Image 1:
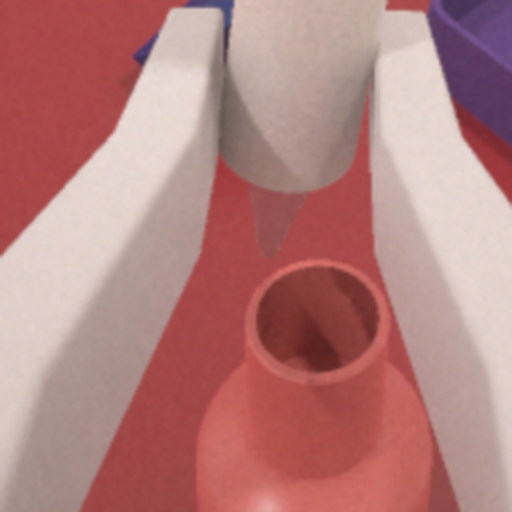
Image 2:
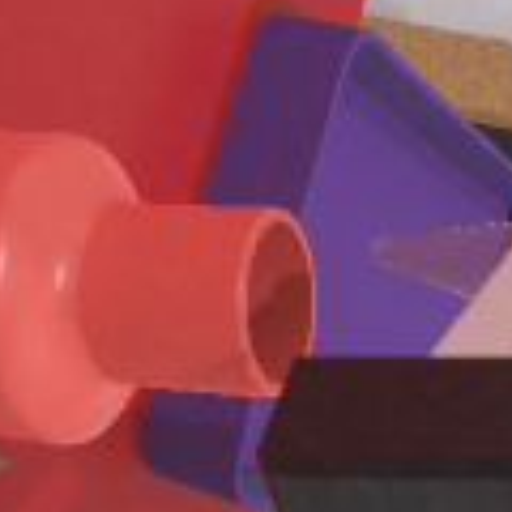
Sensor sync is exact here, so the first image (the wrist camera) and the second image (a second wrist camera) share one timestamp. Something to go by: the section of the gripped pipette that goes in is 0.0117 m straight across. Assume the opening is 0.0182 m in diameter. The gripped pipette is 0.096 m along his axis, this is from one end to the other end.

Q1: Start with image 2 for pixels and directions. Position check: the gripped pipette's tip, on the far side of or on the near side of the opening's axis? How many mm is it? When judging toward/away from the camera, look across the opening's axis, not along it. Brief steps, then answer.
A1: Image 2: tip at (374, 249), opening at (281, 303)
Image 1: tip at (267, 251), opening at (317, 316)
Let g be the gap along the axis, d the offset away from image 2's camera, and s the offset downward in image 2
s ≈ -6.1 mm
In image 2 it looks 9.8 mm out along the axis: 0.91 g + 0.41 d + 0.01 s = 9.8
In image 1 it looks -7.3 mm across the axis (right is positive): 0.58 d + 0.82 s = -7.3
Solving: g = 12.6 mm, d = -4.0 mm
Final answer: near side, 4.0 mm

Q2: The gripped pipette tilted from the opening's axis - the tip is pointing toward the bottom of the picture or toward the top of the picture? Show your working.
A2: Tip at (374, 249)
10 mm back along its center line: (465, 261)
If it were straight, that would be at (464, 251)
The difference has a component of 10.3 px toward the bottom of the picture
At about 9.58 px/mm, that's 10.3 / 9.58 = 1.1 mm
Its tail end leans asin(1.1 / 10) = 6° that way, so its tip points toward the top of the picture
Final answer: up
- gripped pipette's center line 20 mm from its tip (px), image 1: (286, 141)
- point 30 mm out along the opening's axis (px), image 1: (321, 156)
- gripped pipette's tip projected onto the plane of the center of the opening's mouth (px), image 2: (267, 246)
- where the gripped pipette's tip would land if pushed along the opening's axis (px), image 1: (268, 314)

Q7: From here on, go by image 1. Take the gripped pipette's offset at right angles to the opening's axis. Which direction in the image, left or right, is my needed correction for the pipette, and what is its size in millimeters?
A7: Right, 7.3 mm

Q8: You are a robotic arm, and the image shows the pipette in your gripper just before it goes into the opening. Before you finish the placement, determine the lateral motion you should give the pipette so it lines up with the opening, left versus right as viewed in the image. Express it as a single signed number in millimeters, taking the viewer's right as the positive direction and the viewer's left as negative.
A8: +7.3 mm

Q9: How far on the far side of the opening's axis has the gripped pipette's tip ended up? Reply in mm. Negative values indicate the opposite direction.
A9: 0.6
